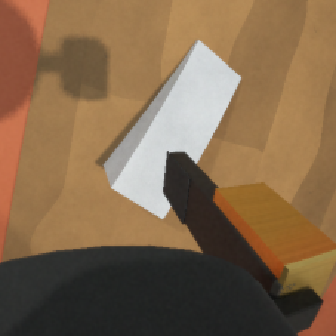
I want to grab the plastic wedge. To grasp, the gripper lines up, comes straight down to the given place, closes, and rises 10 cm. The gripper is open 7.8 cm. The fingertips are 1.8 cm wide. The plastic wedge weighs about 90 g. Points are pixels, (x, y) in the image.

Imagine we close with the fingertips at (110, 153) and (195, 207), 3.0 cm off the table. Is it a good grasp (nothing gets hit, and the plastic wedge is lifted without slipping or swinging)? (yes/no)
yes
